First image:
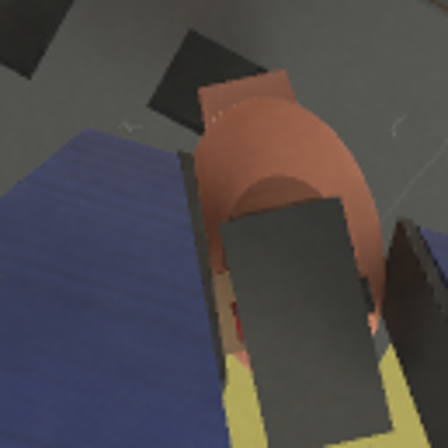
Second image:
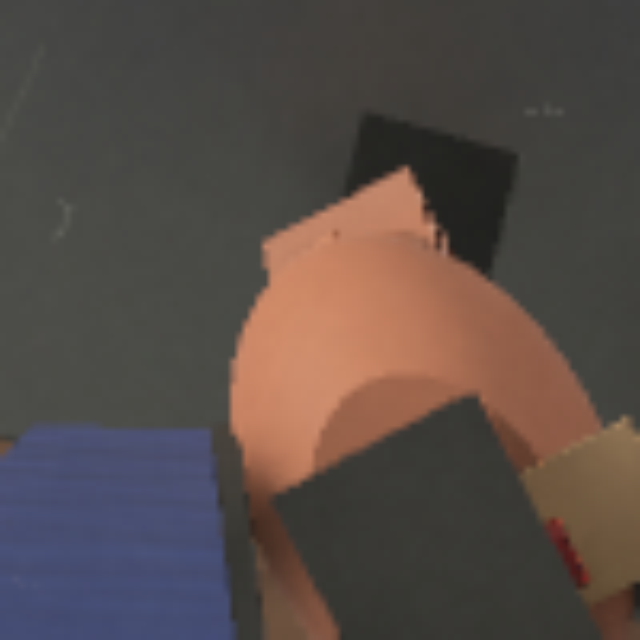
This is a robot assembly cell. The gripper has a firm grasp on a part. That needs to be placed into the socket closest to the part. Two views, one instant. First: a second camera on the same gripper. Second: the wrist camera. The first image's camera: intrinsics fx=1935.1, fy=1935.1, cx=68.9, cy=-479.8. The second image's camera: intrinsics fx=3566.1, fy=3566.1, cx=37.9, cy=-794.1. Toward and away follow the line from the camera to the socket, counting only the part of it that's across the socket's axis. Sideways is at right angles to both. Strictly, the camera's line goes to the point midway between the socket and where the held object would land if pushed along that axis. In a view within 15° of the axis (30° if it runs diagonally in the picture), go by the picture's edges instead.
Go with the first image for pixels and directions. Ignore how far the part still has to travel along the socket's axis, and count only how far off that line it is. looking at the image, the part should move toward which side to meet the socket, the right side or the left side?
the left side
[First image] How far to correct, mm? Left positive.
3 mm
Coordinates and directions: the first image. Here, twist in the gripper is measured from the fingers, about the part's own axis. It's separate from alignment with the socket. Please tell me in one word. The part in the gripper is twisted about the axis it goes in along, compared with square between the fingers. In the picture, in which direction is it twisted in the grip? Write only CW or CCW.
CCW
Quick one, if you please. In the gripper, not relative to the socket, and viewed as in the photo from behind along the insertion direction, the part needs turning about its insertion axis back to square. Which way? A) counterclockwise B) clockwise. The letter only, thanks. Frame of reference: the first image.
B
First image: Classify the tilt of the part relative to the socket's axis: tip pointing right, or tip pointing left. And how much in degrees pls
Right, 3°
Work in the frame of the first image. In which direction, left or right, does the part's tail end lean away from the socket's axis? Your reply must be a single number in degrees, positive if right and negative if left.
-3
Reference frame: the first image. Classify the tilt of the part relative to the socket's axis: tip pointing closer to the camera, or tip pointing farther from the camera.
Farther
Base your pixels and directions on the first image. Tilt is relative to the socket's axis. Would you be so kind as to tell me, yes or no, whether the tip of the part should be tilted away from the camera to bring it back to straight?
No
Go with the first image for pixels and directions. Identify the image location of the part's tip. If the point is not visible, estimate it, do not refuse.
(250, 121)
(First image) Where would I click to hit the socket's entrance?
(207, 88)
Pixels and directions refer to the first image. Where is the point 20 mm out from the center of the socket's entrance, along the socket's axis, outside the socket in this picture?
(237, 168)
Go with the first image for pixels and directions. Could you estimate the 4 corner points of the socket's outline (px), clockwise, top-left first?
(189, 28), (267, 70), (224, 148), (146, 106)
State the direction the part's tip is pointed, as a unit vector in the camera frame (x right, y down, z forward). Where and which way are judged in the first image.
[0.02, 0.02, 1.00]
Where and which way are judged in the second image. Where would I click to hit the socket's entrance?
(423, 213)
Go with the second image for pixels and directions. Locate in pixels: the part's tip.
(372, 275)
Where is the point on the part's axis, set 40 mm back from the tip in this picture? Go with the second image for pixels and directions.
(459, 589)
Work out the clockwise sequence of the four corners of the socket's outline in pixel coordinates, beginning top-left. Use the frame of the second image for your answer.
(363, 110), (524, 155), (484, 316), (323, 271)
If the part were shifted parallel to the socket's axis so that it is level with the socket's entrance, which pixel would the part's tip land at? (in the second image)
(372, 228)
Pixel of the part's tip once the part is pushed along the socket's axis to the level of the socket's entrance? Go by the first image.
(235, 86)
